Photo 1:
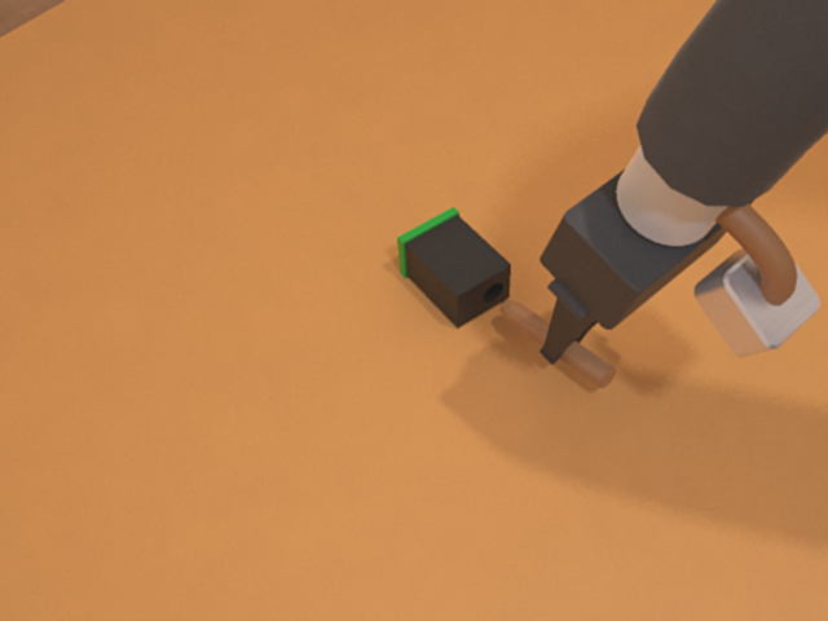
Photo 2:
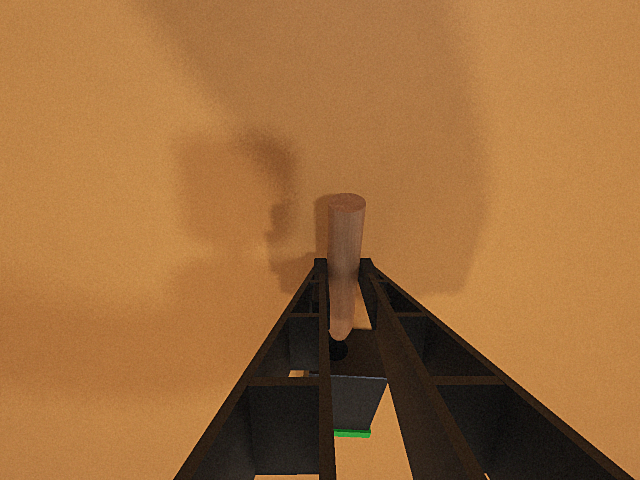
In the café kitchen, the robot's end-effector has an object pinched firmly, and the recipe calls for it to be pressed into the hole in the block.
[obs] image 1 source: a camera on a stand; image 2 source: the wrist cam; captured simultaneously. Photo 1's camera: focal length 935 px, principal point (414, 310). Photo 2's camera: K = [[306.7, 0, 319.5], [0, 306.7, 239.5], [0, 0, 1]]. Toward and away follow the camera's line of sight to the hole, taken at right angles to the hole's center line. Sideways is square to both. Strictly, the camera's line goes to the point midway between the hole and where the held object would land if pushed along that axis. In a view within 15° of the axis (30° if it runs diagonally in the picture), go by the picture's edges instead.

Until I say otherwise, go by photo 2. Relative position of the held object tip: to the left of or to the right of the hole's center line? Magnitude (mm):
right, 1 mm

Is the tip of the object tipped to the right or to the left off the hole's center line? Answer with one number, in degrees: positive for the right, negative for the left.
5

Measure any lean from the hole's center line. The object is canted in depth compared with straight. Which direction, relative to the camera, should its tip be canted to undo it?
Toward the camera
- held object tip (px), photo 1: (505, 306)
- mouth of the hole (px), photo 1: (493, 292)
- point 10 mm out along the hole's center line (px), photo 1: (504, 302)
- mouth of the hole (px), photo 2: (334, 348)
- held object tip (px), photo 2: (338, 333)
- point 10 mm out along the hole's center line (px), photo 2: (336, 336)
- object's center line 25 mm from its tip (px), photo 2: (340, 301)
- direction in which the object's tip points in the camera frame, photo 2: [0.00, 0.78, 0.62]
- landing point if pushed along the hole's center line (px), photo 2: (335, 348)
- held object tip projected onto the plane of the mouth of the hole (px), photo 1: (492, 293)
